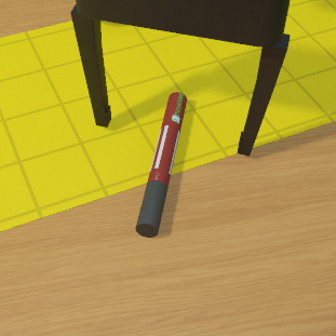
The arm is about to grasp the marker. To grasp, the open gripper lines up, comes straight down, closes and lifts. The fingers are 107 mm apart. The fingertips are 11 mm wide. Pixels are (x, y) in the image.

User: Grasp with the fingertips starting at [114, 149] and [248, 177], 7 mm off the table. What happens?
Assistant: It's held firmly, and lifts cleanly.
